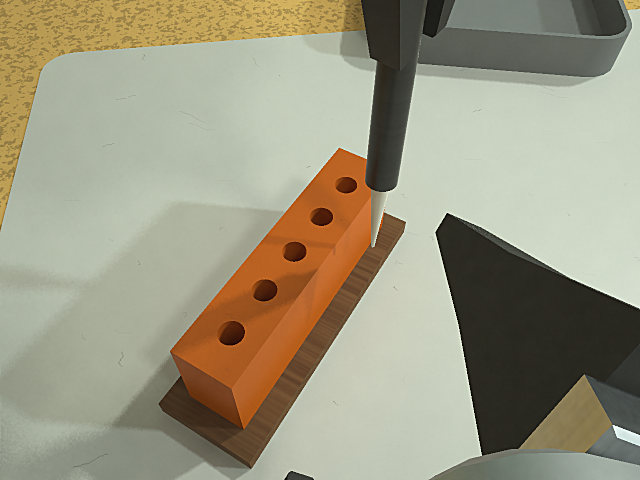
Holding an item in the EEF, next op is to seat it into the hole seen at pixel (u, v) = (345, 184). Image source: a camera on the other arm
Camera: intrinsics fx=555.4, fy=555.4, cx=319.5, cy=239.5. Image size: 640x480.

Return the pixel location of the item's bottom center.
[372, 245]

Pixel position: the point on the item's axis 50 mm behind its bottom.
[391, 106]

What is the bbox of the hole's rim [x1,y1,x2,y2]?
[334, 176, 357, 193]

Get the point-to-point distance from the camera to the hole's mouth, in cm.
18.4 cm

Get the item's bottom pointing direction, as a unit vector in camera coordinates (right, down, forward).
[-0.01, 0.65, 0.76]

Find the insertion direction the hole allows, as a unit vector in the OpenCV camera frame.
[-0.01, 0.61, 0.80]

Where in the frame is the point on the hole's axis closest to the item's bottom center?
[346, 180]

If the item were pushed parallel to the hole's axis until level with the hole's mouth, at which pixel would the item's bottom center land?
[372, 250]

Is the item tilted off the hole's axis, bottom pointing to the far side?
No

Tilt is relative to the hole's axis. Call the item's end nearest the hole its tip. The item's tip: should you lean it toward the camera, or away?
away

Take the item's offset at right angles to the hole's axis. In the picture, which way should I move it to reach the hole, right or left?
left

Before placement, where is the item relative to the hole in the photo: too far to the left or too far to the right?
It's too far to the right.

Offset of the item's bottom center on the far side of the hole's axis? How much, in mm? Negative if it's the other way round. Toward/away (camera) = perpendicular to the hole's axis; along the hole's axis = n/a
-26

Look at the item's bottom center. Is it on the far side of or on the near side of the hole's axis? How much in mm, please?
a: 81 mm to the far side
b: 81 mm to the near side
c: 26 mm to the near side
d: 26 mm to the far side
c
